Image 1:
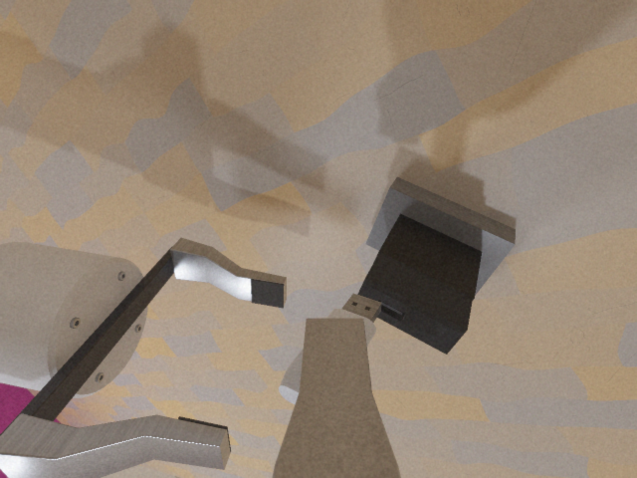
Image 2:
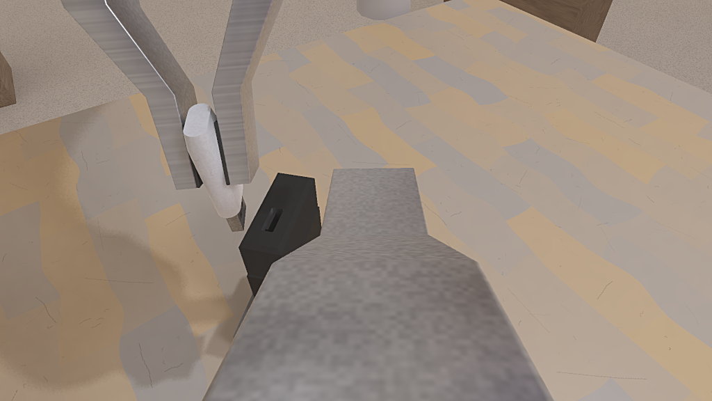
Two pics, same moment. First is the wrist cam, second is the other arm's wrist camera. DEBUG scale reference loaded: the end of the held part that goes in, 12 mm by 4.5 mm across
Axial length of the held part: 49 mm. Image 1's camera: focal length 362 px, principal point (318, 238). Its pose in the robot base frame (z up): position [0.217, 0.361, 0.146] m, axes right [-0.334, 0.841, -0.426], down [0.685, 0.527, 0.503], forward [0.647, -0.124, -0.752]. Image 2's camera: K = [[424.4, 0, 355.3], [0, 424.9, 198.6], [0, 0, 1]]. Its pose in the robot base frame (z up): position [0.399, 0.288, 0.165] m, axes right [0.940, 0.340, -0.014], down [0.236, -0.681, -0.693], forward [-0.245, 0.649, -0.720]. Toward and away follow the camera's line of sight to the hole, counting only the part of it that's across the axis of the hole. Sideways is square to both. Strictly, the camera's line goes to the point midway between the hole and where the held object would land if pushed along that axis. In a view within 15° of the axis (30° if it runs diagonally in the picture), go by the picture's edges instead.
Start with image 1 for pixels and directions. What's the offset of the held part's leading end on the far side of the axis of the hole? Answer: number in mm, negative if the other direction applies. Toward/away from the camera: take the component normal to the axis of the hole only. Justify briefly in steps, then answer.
Image 1: tip at (367, 301), hole at (390, 310)
Image 2: tip at (239, 218), hole at (272, 219)
Let g be the gap along the axis, d the offset away from image 1's camera, and s the offset to the right in image 1
s ≈ -9.7 mm
In image 1 it looks 0.5 mm out along the axis: 0.7 g + 0.71 d + 0.03 s = 0.5
In image 2 it looks 3.2 mm out along the axis: 0.68 g - 0.35 d + 0.65 s = 3.2
Solving: g = 9.7 mm, d = -8.4 mm
So: -8.4
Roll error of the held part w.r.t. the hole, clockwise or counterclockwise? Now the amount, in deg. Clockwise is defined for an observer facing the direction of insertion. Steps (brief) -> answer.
Across its tip, its midline runs from (353, 297) to (381, 306)
Matched to the hole, that would run from (353, 293) to (380, 310)
So it's rolled about 18° counterclockwise
So: counterclockwise, 18°
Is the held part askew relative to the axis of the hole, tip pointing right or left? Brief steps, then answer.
Tip at (367, 301)
10 mm back along its center line: (356, 317)
If it were straight, that would be at (358, 319)
The difference has a component of 2.4 px left
At about 2.76 px/mm, that's 2.4 / 2.76 = 0.9 mm
Its back end leans asin(0.9 / 10) = 5° that way, so its tip points right
So: right
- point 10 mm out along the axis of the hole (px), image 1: (383, 327)
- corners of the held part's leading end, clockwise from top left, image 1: (353, 292), (381, 302), (381, 311), (353, 301)
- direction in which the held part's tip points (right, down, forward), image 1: [0.50, -0.46, 0.73]
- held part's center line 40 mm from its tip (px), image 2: (206, 141)
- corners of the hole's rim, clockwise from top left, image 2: (272, 207), (283, 209), (272, 232), (260, 230)
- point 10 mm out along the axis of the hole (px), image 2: (268, 202)
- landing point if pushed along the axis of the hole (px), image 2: (244, 234)
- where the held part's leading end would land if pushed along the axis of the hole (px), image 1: (374, 286)
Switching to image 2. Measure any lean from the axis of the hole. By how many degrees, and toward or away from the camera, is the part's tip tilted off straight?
4 degrees, away from the camera.
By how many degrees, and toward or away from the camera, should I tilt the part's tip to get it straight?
4 degrees, toward the camera.
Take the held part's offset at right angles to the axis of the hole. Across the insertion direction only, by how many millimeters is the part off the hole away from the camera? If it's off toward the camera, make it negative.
-4.0 mm
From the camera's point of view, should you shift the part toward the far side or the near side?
The far side
